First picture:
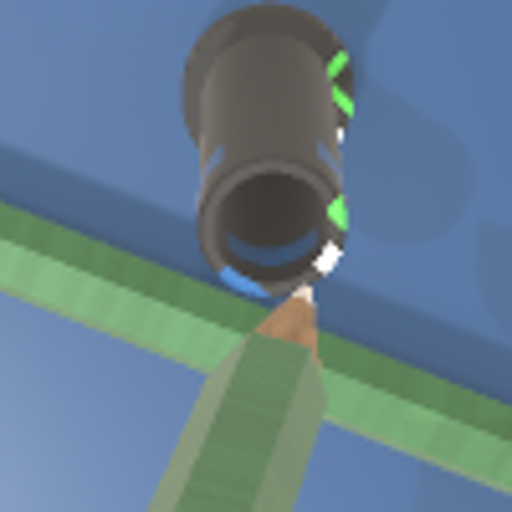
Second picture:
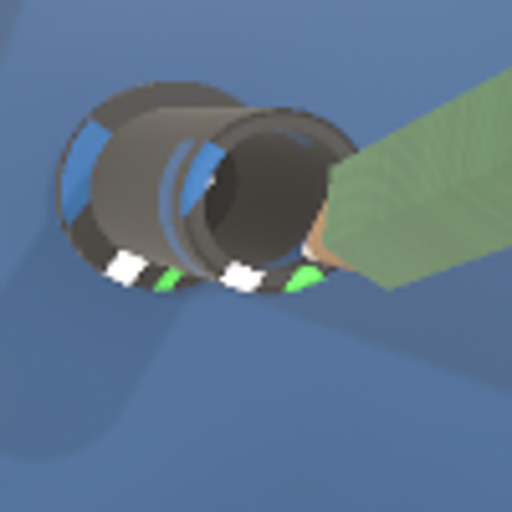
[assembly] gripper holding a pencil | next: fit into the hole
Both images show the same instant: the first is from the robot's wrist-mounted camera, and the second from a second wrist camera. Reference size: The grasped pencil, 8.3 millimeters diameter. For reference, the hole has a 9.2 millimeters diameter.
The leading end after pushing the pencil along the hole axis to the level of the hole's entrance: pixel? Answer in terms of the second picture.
(267, 241)
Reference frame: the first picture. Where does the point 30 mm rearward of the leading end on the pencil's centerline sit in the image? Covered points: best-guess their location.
(245, 446)
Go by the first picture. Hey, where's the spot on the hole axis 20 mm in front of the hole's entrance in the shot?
(274, 320)
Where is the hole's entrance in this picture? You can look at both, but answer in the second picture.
(279, 200)
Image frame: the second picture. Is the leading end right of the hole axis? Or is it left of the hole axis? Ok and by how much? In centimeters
Left, 0.06 cm
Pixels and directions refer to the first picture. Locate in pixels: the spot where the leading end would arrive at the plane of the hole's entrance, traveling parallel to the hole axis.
(302, 239)
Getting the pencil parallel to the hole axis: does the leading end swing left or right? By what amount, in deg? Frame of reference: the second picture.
0°
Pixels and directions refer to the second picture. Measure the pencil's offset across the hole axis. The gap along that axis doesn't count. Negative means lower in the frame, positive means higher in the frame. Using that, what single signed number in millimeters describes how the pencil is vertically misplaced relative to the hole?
-2.5 mm
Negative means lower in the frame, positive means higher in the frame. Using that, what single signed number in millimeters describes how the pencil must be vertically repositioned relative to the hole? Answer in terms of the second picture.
+2.5 mm
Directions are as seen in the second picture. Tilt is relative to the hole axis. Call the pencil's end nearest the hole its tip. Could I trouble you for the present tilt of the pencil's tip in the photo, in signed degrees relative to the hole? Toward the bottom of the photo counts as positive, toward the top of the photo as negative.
+9°
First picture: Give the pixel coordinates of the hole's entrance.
(271, 228)
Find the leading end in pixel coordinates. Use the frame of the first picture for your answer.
(306, 290)
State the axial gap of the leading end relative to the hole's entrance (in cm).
1.15 cm
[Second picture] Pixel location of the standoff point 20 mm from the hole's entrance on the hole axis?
(357, 212)
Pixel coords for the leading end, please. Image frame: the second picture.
(310, 250)
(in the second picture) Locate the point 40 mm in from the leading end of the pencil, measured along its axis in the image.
(507, 160)
